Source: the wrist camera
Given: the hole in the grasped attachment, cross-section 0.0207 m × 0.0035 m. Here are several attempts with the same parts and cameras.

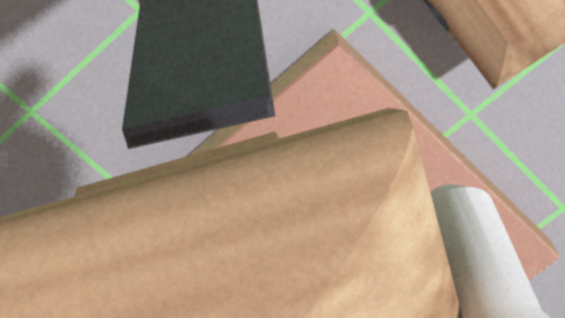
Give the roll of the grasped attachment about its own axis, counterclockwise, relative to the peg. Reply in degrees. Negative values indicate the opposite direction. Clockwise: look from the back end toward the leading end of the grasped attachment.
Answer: 4
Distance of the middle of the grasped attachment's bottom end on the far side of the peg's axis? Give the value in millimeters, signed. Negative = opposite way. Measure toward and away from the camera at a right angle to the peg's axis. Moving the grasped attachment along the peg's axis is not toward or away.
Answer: -1
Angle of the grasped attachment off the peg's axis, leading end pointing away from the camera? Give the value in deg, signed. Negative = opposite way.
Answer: -8

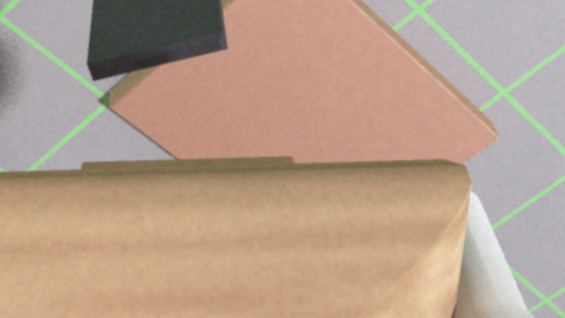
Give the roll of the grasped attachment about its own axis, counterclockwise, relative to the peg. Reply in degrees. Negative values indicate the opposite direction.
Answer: -13
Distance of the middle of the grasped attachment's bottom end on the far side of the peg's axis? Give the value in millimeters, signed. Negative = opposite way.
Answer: -2
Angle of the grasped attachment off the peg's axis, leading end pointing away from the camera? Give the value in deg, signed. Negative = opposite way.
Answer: 1

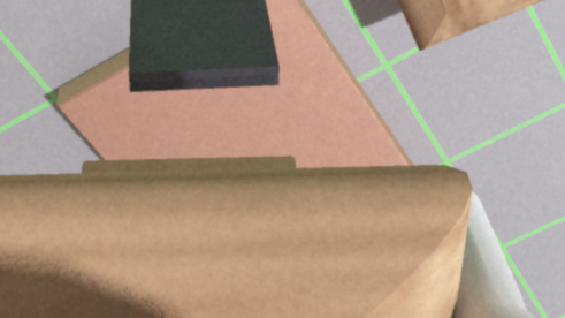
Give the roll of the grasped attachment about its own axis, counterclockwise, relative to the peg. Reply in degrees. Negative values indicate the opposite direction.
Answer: 0
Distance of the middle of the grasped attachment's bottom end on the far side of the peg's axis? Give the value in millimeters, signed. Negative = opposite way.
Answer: 0
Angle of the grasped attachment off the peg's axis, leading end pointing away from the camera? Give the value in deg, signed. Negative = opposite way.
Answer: 0

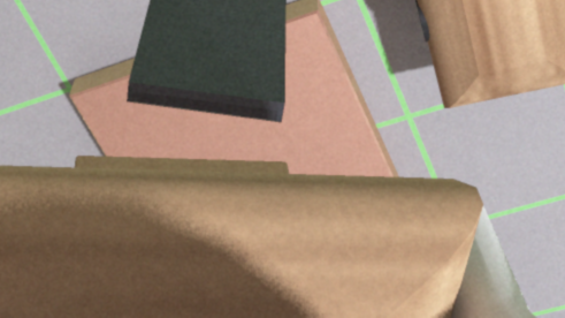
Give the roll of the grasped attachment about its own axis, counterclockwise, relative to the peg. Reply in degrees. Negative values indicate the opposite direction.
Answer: 2
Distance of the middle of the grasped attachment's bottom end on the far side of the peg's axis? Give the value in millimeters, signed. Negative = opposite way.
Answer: 2

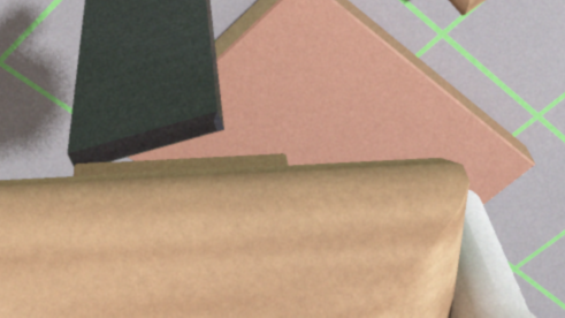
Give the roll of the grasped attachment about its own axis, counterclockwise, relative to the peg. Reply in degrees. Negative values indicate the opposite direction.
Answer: -16
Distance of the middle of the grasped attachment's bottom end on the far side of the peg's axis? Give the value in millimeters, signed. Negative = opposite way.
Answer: -3
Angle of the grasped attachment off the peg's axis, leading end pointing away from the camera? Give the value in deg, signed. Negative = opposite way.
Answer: 0

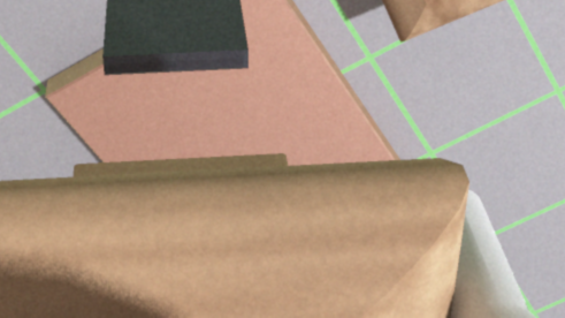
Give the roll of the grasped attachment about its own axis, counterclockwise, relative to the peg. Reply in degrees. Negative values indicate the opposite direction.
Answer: 0
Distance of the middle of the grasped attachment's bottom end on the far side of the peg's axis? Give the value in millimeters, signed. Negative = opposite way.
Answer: 0
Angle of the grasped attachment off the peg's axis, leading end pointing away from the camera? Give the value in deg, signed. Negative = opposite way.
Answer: 0

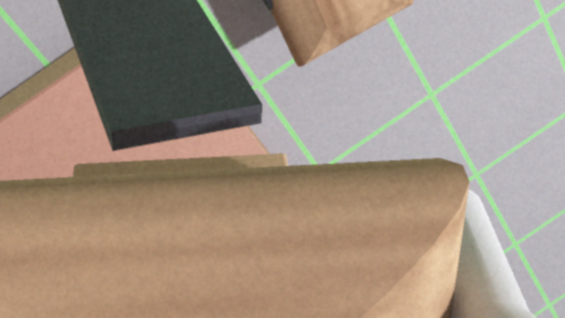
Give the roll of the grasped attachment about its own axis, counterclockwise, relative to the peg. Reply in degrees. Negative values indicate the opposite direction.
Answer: 2
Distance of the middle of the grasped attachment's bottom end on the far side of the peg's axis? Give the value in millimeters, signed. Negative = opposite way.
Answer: -3

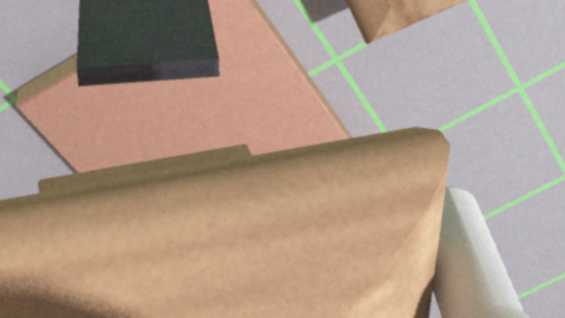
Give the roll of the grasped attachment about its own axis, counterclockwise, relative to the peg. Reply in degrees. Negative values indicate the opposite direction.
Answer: 0
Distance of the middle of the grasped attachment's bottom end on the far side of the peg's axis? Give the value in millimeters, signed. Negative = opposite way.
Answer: -3
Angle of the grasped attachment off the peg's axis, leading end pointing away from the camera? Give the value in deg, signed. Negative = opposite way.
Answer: 0
